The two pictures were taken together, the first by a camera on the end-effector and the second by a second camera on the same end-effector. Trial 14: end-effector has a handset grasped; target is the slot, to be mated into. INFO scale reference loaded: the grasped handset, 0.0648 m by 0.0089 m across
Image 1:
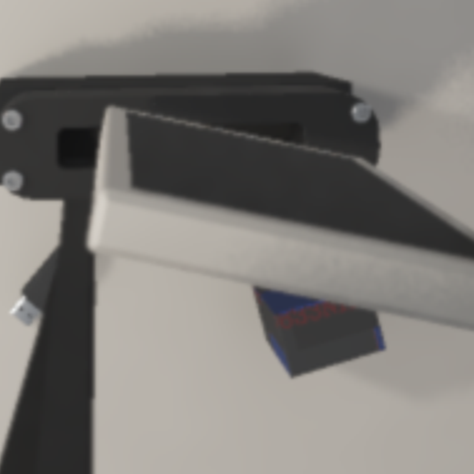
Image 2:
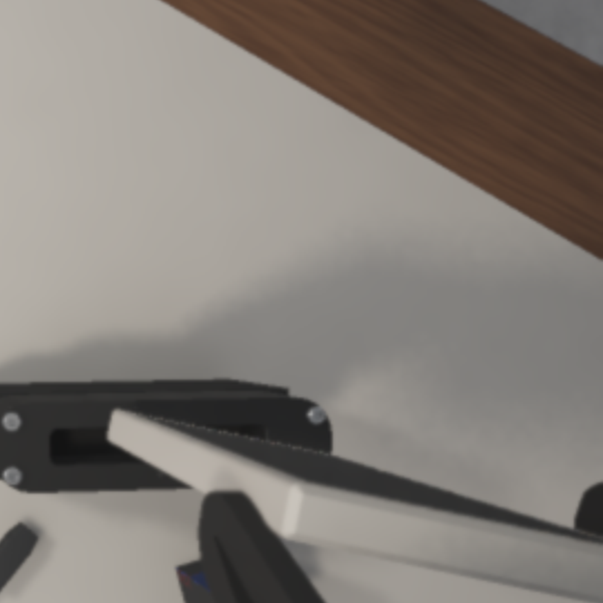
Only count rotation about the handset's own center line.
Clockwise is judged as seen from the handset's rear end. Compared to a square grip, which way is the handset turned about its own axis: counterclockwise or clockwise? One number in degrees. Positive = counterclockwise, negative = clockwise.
-13
